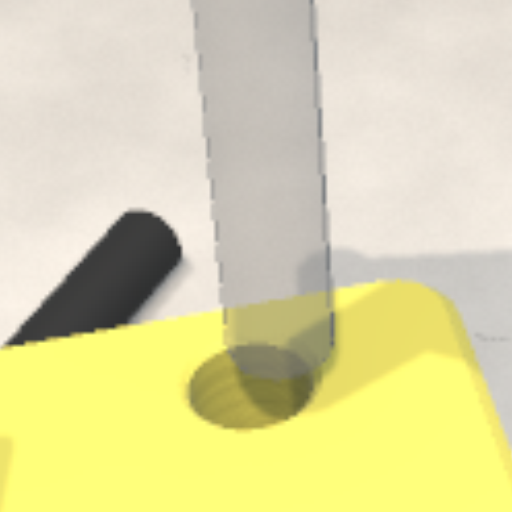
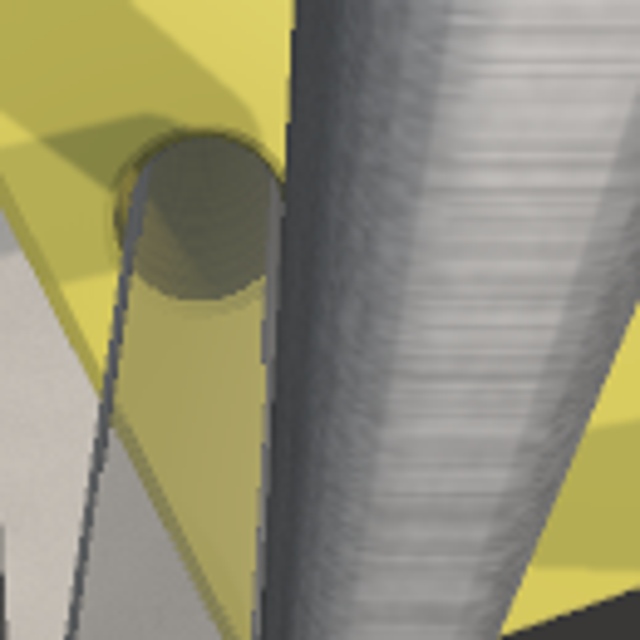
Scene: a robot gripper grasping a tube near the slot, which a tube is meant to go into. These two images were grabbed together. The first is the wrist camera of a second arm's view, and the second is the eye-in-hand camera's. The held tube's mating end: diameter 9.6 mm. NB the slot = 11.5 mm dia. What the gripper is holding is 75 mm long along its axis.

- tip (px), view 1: (281, 349)
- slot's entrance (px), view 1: (250, 379)
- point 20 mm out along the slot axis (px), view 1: (229, 203)
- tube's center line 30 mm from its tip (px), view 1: (257, 51)
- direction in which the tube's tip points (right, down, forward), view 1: [0.03, 0.81, 0.58]
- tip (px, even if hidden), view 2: (206, 207)
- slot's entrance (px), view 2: (201, 224)
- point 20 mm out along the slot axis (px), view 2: (207, 390)
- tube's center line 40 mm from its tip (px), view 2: (167, 590)
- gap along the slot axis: 4 mm
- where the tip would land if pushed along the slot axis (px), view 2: (205, 174)
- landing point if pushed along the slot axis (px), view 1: (284, 385)

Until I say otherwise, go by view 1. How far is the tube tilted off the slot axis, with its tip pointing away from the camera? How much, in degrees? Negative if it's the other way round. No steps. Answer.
-4

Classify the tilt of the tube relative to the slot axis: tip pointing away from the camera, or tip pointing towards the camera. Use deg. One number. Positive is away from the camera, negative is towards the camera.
-4

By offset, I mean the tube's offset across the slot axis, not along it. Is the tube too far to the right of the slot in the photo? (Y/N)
Y

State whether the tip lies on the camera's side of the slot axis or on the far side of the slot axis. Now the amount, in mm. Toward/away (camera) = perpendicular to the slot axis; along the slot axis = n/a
camera's side, 1 mm

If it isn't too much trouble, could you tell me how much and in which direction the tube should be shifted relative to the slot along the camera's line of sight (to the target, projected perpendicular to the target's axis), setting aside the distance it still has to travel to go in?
1 mm away from the camera

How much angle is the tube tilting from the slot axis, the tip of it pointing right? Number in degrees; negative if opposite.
-1
